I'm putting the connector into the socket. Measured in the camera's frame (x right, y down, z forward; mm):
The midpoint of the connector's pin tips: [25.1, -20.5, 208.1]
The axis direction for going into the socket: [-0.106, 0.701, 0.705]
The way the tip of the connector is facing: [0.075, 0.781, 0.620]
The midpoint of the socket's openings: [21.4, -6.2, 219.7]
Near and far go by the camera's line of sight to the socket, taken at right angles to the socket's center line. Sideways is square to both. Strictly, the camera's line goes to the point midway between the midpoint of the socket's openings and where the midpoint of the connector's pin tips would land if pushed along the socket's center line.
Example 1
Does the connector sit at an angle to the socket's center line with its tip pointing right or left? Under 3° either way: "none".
right

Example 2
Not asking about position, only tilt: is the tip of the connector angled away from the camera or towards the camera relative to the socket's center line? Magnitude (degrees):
towards, 4°

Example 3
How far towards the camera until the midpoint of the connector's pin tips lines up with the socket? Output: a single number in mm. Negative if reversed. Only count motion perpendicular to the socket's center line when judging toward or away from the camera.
2

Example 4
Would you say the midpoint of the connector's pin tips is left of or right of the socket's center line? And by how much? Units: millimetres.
right, 1 mm
